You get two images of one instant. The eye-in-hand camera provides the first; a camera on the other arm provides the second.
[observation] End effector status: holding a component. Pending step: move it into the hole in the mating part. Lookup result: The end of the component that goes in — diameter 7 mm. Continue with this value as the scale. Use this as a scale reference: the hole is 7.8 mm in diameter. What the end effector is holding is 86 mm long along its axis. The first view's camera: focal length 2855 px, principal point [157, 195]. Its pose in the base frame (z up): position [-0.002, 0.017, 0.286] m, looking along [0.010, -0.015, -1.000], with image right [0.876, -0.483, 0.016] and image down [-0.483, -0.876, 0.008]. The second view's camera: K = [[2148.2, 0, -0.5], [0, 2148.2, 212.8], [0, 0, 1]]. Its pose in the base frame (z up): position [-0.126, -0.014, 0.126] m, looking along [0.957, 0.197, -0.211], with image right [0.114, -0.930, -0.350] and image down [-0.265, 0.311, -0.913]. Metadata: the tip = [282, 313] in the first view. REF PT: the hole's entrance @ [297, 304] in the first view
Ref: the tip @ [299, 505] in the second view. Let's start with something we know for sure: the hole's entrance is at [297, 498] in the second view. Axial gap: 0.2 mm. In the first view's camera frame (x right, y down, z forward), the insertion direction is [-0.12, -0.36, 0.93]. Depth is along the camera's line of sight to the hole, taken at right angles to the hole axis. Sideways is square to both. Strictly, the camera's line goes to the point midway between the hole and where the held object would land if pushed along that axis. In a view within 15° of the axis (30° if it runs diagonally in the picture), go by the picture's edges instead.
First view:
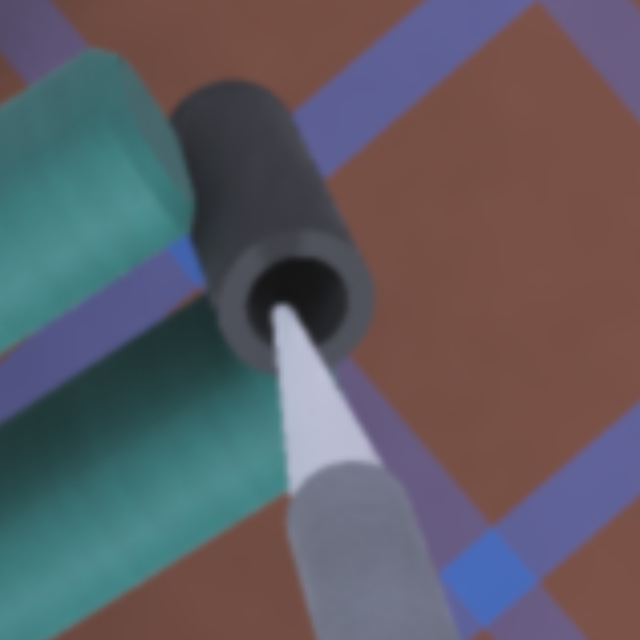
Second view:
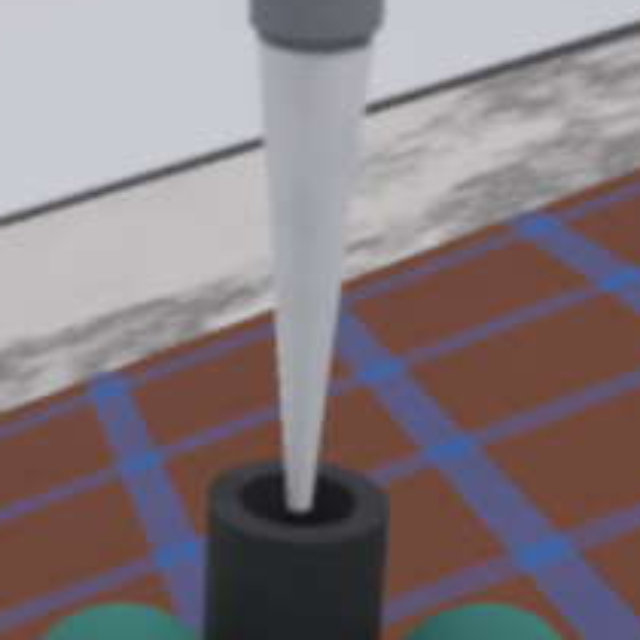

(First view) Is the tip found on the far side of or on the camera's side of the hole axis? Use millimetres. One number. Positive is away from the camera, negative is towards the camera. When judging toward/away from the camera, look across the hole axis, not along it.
0.2
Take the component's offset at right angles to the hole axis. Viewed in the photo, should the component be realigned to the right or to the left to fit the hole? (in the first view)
Right
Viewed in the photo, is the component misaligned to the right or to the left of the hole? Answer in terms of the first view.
Left
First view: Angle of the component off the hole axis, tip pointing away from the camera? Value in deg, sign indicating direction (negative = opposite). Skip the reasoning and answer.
1
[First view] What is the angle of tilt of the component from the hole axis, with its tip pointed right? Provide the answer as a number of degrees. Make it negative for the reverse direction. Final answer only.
2
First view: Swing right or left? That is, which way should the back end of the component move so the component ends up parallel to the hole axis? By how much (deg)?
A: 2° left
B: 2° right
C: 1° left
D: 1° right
B
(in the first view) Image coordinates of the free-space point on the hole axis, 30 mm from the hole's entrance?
[375, 487]
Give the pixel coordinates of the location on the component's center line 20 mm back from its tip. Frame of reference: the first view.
[320, 431]
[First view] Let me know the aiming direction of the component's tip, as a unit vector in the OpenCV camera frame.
[-0.09, -0.36, 0.93]
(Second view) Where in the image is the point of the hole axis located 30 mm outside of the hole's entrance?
[320, 56]
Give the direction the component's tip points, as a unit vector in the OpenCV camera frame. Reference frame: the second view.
[0.02, 0.93, 0.37]
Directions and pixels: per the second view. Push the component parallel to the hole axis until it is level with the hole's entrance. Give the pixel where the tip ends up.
[298, 508]
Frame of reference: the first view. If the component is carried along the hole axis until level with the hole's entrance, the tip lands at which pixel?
[282, 312]
